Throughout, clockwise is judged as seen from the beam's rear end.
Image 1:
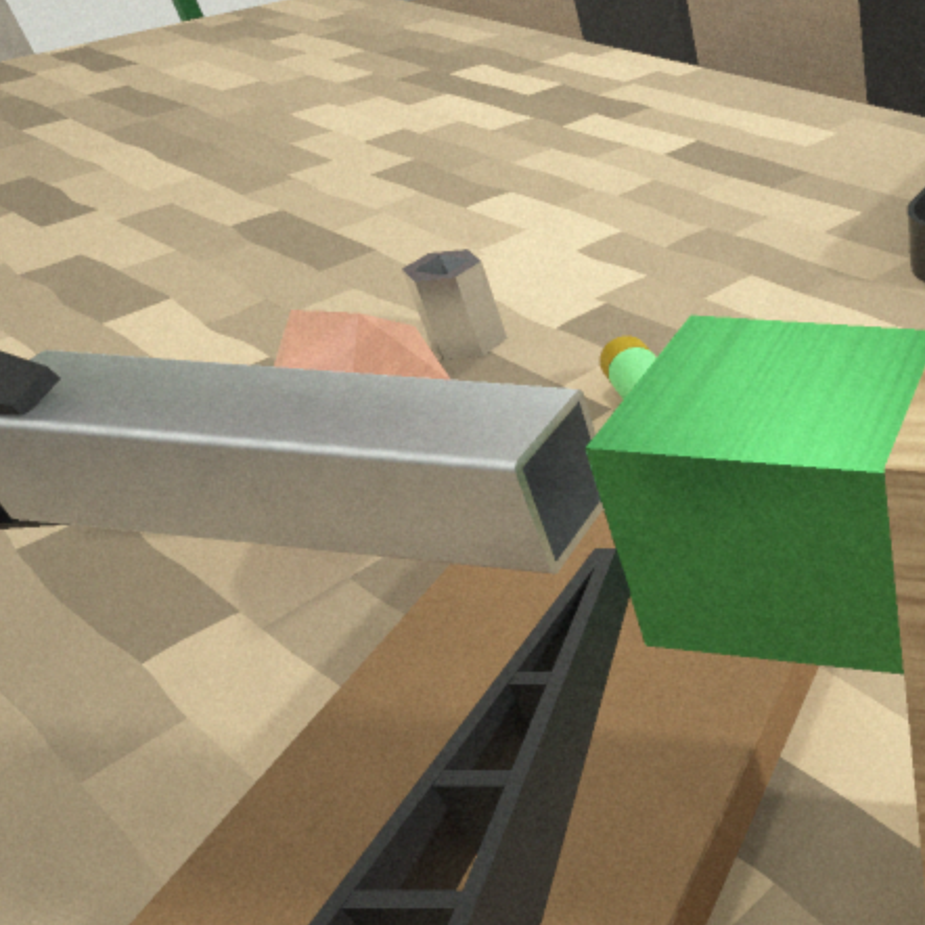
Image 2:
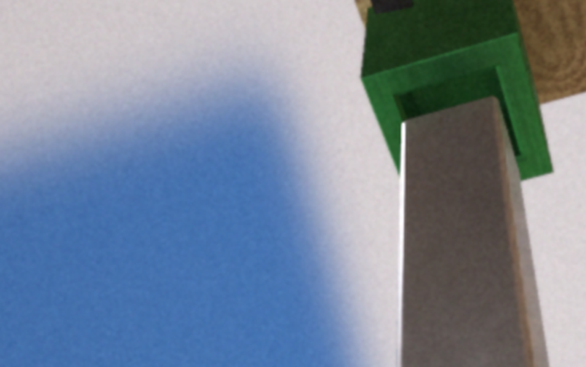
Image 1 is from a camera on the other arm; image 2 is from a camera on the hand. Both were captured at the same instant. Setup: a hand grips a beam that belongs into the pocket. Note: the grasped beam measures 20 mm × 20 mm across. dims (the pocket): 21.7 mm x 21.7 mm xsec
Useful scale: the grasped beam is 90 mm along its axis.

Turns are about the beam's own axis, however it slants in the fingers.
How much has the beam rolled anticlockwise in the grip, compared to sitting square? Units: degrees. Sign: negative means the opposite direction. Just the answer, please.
15

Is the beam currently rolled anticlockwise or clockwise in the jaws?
Anticlockwise
